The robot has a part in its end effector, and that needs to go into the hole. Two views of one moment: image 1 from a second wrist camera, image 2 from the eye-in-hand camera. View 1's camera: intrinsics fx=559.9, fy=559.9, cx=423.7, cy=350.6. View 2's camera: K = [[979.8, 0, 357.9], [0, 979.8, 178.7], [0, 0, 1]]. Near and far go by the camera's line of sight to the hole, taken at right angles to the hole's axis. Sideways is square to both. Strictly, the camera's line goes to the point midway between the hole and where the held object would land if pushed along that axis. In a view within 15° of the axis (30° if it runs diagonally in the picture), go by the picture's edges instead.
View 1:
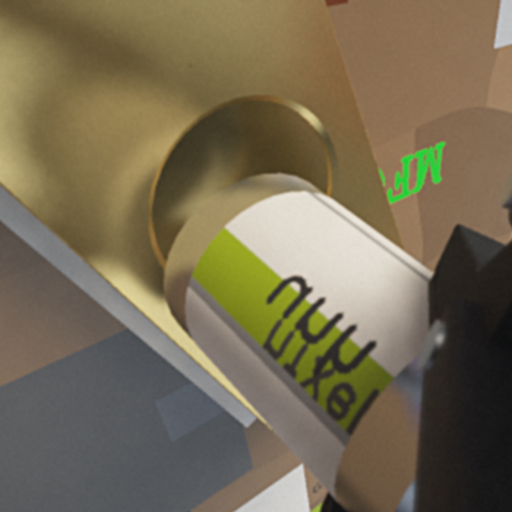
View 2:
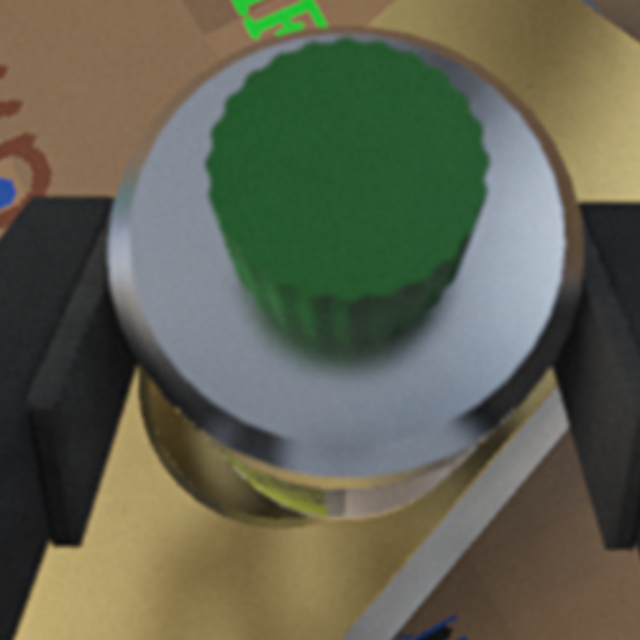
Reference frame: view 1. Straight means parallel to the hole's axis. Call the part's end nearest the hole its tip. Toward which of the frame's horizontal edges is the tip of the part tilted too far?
Toward the top edge
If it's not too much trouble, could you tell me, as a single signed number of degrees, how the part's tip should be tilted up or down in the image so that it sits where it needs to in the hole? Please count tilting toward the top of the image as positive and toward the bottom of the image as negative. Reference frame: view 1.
-2.2°
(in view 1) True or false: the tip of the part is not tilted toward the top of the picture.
False
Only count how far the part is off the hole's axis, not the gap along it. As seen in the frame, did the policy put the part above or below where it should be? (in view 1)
Below
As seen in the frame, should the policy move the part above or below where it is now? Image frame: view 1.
Above
